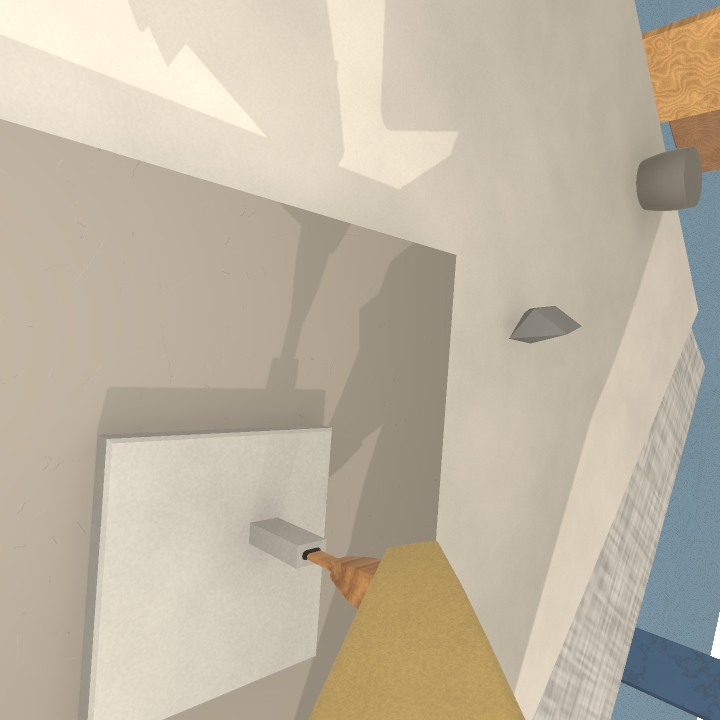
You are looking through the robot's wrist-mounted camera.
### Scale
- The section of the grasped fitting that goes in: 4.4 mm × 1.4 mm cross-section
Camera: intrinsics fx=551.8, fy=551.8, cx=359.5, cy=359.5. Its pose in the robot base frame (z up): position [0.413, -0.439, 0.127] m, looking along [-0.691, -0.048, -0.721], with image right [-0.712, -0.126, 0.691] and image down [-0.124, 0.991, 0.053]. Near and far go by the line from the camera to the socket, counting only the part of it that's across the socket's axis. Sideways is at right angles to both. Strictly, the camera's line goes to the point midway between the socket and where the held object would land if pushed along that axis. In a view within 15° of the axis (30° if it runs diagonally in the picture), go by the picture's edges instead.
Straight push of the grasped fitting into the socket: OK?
Yes. It's lined up and straight, so guide it straight in.
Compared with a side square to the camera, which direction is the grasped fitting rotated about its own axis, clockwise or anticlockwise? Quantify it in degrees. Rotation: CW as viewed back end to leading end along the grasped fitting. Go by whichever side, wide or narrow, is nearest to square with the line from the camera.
Anticlockwise, 29.5°
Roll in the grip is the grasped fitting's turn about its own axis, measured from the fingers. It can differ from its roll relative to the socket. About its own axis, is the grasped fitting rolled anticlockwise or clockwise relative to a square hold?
Clockwise
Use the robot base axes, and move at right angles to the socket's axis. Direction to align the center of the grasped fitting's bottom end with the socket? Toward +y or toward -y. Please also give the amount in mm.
0.0 mm
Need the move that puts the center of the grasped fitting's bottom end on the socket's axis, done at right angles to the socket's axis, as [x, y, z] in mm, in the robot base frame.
[-0.1, 0.0, 0.0]
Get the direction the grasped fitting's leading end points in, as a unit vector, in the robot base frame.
[0.00, 0.00, -1.00]
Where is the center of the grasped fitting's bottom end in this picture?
(314, 555)
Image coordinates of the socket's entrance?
(311, 553)
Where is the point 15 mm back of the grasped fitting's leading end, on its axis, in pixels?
(364, 579)
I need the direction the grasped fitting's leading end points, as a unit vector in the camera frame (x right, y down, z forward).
[-0.69, -0.06, 0.72]
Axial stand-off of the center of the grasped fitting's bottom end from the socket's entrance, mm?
1.2 mm
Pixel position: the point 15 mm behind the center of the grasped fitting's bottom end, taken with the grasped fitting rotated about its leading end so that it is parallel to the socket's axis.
(364, 579)
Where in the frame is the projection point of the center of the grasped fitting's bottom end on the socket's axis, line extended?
(315, 555)
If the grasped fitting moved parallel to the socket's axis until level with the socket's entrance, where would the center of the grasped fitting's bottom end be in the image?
(311, 553)
